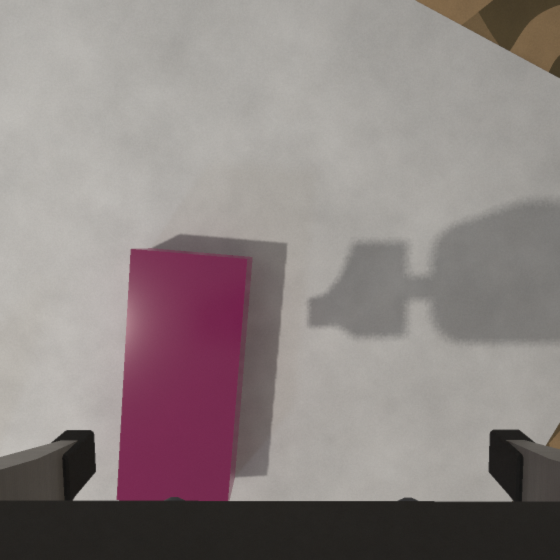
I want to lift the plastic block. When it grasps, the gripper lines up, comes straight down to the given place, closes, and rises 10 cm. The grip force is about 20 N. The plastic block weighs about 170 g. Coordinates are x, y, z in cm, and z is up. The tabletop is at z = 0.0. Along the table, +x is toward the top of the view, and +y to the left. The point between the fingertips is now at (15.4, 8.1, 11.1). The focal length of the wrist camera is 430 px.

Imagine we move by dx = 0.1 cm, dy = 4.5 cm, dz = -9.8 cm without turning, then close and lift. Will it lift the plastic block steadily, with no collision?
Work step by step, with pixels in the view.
Open fingertips: (95, 354) and (307, 353)
Their height above the table: 1.3 cm
Way in: clear.
The fingers overlap it by 1.6 cm from their tips.
Width at the pads: 5.4 cm
Once gripped, the pads press on it about 5° from head-on.
Weight: about 170 g
Center of mass: (187, 373), 1.0 cm horizontally from the middle of where it's gripped
The pads can hold that.
Answer: Yes

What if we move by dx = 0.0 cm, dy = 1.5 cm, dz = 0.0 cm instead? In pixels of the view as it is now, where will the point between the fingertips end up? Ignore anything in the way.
(237, 451)

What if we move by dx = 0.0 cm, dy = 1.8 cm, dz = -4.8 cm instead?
(244, 391)

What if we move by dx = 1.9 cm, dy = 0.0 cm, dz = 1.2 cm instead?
(290, 400)

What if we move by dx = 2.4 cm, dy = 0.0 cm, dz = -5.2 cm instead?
(289, 327)

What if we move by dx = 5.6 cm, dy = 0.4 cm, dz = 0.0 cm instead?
(277, 245)

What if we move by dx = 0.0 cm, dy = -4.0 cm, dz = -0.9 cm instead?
(427, 437)

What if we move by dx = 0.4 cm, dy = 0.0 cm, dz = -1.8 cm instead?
(290, 413)
